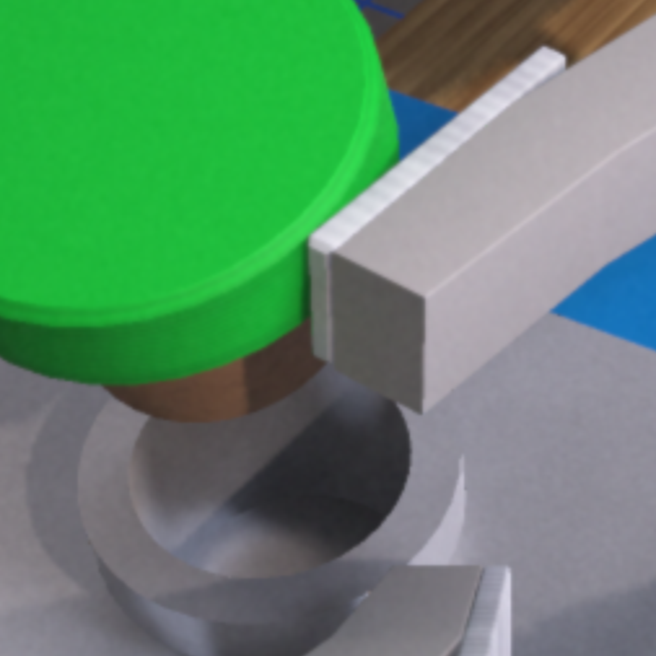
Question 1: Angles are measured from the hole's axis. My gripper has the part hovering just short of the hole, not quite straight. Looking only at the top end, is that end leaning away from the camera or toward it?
Toward the camera.
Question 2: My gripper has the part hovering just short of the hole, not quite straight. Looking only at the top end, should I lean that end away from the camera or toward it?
Away from the camera.
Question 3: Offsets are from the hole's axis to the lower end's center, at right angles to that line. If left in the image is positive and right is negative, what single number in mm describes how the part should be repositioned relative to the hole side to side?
-2 mm
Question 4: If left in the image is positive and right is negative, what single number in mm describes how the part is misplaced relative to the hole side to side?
+2 mm
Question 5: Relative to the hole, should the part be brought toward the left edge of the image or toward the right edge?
It should be brought toward the right edge.
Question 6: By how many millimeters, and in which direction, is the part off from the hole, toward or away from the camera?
1 mm toward the camera
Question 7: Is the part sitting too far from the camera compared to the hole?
No
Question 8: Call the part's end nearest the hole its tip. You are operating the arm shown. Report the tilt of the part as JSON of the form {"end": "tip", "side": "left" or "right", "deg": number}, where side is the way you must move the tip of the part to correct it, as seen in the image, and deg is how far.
{"end": "tip", "side": "left", "deg": 7}
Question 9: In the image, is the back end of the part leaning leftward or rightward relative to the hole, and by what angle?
Leftward, 7°
